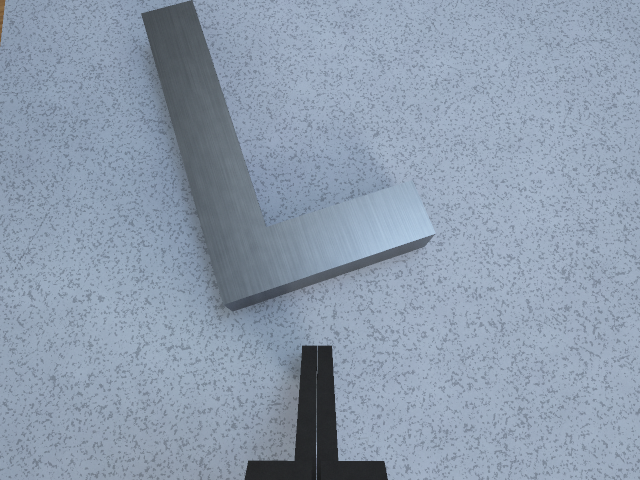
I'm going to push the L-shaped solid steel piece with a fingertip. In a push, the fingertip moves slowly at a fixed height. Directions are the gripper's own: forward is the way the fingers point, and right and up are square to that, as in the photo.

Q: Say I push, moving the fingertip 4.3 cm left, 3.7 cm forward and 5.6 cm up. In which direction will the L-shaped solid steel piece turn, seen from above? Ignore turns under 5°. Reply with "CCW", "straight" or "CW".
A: CW
